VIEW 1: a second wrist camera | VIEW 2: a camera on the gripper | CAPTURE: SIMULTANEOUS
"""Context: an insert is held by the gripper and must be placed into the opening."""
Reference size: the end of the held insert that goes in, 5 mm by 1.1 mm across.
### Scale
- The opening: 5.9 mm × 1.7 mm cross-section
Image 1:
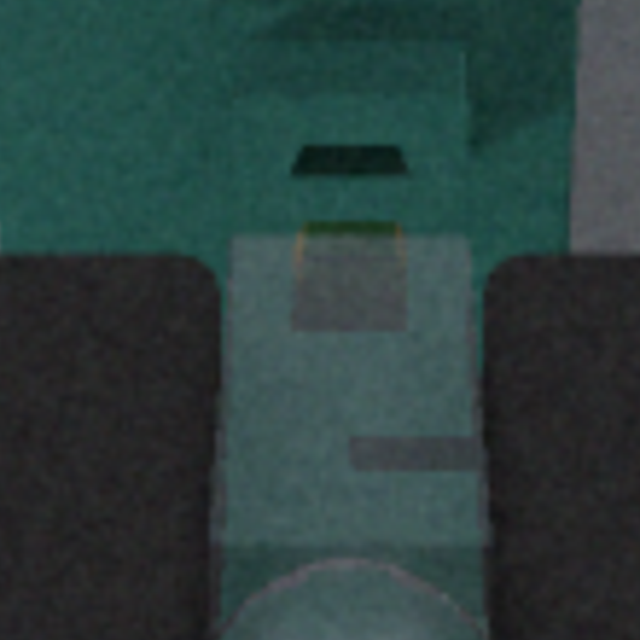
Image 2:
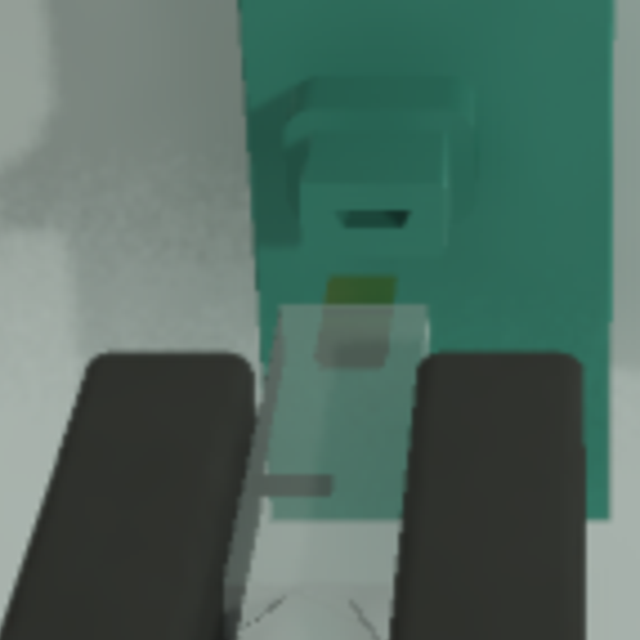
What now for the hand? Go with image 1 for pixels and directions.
It's lined up and straight, so guide it straight in.
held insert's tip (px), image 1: (350, 229)
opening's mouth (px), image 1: (350, 161)
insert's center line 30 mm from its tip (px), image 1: (349, 620)
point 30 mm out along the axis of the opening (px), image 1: (349, 515)
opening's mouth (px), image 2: (372, 219)
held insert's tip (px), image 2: (363, 281)
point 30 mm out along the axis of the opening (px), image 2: (324, 540)
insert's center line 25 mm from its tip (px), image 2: (320, 565)
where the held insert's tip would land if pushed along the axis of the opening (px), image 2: (372, 219)
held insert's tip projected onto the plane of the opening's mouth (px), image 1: (350, 161)
